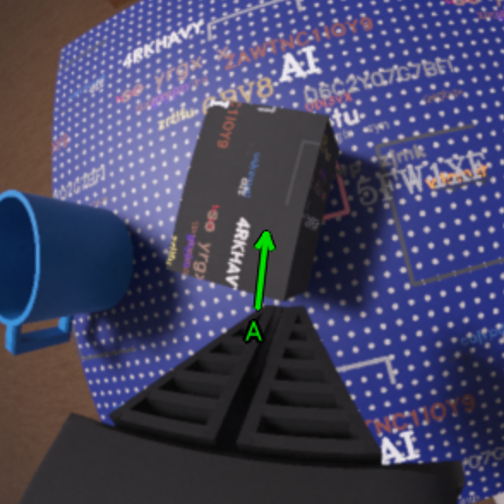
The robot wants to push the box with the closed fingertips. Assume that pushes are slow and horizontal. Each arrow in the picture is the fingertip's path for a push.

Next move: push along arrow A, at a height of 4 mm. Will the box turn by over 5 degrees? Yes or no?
No
